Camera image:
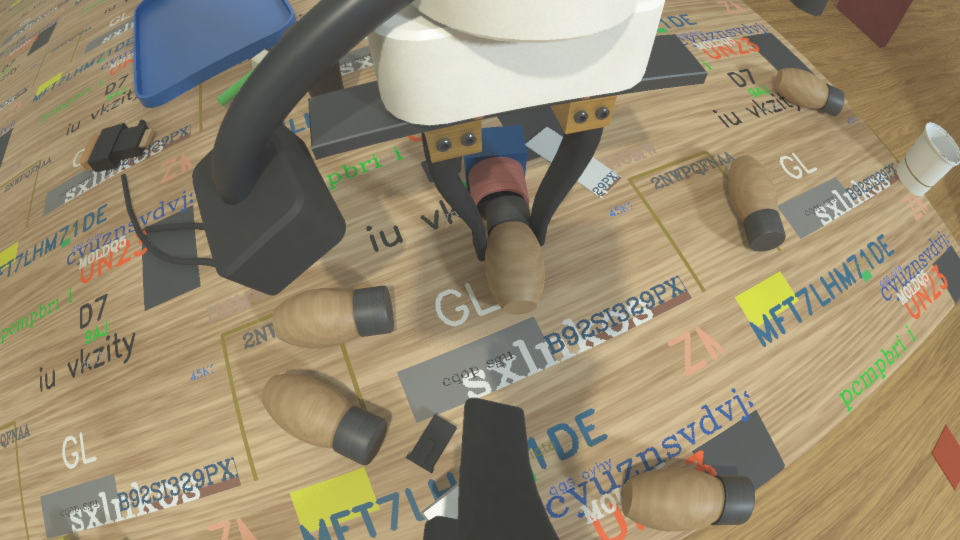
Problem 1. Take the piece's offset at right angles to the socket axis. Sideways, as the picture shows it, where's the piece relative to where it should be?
Too far right

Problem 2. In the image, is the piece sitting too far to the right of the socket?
Yes

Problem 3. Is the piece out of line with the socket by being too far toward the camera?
No

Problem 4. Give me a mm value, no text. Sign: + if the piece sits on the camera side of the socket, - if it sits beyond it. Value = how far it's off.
-1.8

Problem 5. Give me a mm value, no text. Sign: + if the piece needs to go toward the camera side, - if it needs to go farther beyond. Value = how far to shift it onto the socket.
1.8
